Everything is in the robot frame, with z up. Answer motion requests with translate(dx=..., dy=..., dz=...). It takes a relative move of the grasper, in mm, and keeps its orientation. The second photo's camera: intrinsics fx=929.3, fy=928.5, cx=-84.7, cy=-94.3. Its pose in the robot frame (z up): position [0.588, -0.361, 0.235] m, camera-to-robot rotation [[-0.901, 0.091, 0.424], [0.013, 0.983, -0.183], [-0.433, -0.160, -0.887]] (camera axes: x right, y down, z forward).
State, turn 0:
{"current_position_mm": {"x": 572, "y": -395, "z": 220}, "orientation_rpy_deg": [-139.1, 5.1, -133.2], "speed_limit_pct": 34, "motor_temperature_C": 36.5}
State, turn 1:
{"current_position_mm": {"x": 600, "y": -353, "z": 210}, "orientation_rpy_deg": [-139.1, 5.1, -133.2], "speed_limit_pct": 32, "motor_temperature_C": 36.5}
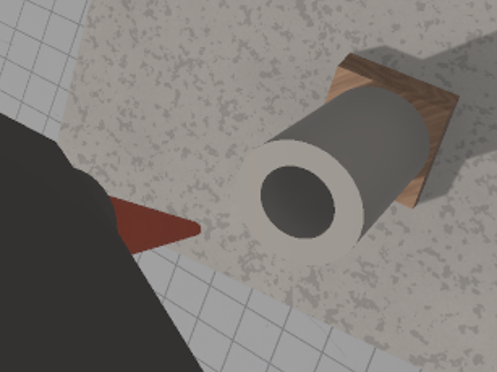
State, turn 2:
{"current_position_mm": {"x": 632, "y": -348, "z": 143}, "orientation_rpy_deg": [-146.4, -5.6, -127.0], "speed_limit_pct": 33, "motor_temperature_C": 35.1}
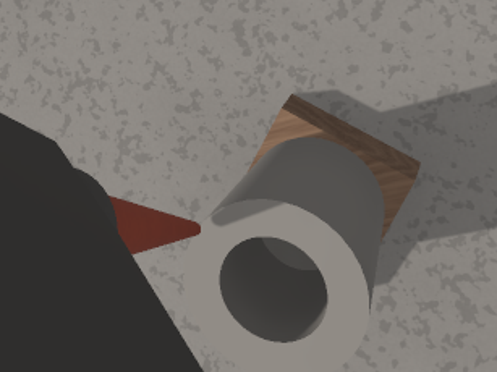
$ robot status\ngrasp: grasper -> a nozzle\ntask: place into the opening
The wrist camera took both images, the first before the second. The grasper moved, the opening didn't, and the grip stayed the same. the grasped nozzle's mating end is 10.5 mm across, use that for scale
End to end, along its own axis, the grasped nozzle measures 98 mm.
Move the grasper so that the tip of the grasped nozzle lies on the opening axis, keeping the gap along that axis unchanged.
translate(dx=-10, dy=9, dz=0)
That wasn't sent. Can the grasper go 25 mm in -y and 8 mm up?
translate(dx=0, dy=-25, dz=8)
